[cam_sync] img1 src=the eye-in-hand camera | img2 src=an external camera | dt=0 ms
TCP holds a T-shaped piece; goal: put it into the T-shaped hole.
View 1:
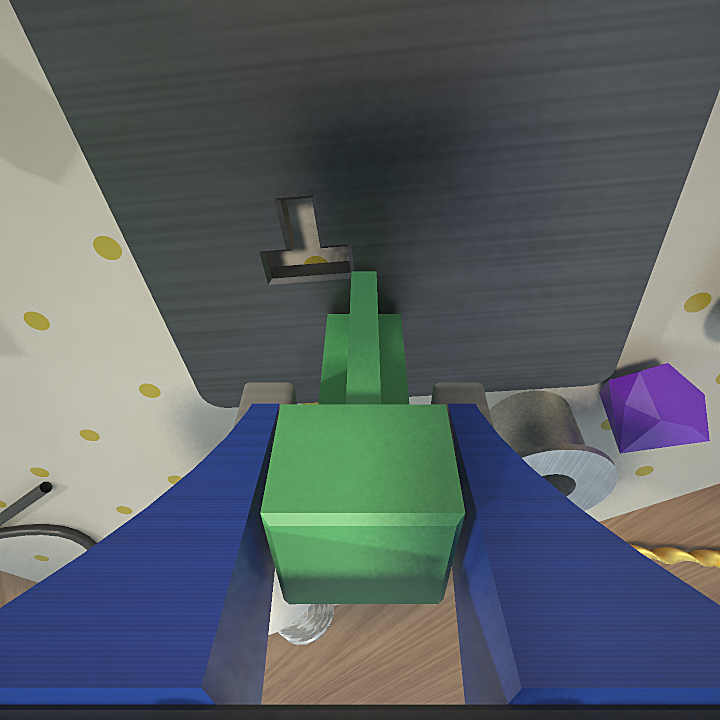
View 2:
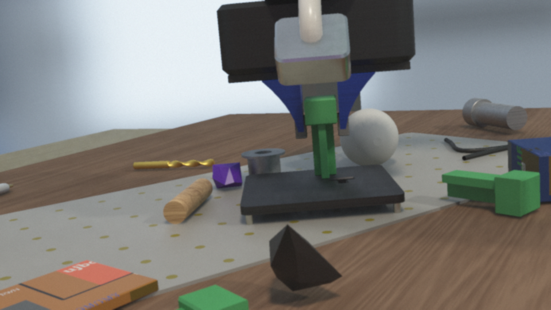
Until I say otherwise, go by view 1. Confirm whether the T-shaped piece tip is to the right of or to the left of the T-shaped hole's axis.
right

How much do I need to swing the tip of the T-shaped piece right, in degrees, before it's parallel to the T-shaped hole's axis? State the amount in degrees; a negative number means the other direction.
0

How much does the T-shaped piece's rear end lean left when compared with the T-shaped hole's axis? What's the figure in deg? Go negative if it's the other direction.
0

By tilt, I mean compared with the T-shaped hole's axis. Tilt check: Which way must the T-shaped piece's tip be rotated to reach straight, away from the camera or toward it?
The tip must be rotated 2° toward the camera.

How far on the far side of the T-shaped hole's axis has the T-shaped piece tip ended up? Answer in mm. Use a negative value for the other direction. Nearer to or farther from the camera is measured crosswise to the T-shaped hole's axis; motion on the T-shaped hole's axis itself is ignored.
13

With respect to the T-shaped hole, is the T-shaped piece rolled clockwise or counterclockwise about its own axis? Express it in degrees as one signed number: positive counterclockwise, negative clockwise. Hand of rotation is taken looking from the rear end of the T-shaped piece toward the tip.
-5

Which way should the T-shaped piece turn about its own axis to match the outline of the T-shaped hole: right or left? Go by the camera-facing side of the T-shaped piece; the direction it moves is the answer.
left

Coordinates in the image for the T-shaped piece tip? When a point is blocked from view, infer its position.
(364, 301)

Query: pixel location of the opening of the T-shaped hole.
(303, 242)

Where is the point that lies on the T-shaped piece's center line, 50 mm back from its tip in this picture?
(363, 497)

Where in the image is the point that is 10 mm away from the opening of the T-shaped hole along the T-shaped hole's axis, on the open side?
(298, 268)

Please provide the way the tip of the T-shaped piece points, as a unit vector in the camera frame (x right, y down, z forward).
[0.00, -0.66, 0.75]

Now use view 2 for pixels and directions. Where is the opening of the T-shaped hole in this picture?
(342, 180)

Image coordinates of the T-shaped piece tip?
(325, 176)

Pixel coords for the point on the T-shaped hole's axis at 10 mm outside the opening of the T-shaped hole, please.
(341, 167)

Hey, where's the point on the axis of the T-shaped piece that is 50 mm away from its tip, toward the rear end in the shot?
(320, 111)

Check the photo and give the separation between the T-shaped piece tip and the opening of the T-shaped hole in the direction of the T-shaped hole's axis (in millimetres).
0 mm

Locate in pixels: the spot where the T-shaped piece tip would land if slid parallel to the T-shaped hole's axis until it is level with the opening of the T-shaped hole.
(325, 177)

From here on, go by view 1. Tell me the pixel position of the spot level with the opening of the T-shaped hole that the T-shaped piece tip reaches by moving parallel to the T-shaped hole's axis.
(364, 300)
